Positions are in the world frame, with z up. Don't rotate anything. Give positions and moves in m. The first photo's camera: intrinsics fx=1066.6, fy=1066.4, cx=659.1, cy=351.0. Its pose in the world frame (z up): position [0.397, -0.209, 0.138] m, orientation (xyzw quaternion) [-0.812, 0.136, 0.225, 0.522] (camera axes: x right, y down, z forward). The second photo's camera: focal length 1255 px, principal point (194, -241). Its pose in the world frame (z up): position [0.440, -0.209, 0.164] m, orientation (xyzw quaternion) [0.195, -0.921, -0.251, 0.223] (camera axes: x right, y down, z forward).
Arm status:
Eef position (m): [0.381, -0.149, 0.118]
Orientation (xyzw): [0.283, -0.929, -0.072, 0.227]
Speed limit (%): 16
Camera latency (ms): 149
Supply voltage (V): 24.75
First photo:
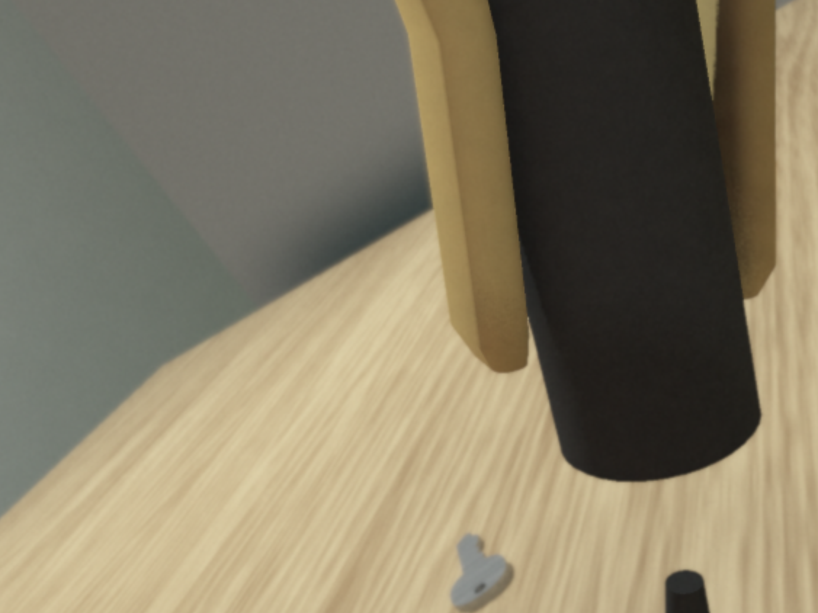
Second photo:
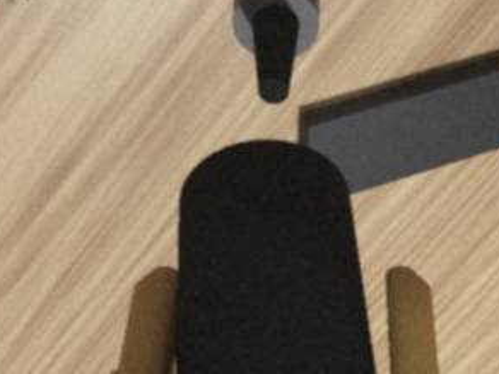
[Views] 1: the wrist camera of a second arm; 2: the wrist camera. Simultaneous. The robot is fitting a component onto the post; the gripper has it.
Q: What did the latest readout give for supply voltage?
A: 24.75 V

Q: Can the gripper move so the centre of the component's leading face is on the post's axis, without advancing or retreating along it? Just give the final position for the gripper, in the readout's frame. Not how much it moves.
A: [0.382, -0.151, 0.118]

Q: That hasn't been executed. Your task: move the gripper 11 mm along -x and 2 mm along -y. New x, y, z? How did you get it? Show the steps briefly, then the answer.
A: Now at [0.381, -0.149, 0.118]
Move by [-0.011, -0.002, 0.000]
x: 0.381 - 0.011 = 0.370
y: -0.149 - 0.002 = -0.151
z: 0.118 + 0.000 = 0.118
=> [0.370, -0.151, 0.118]
